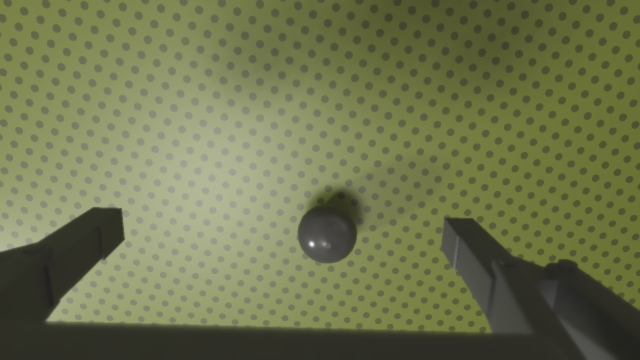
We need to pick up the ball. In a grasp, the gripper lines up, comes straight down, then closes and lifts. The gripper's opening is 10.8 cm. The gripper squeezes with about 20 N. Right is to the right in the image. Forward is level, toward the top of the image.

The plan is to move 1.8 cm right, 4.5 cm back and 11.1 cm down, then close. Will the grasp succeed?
Yes

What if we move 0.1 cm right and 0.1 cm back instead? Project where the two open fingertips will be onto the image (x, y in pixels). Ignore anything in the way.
(126, 227) and (444, 237)

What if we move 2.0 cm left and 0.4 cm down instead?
(70, 219) and (382, 228)

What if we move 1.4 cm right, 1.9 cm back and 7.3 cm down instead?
(216, 204) and (430, 211)

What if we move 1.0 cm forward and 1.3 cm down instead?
(134, 183) and (435, 192)
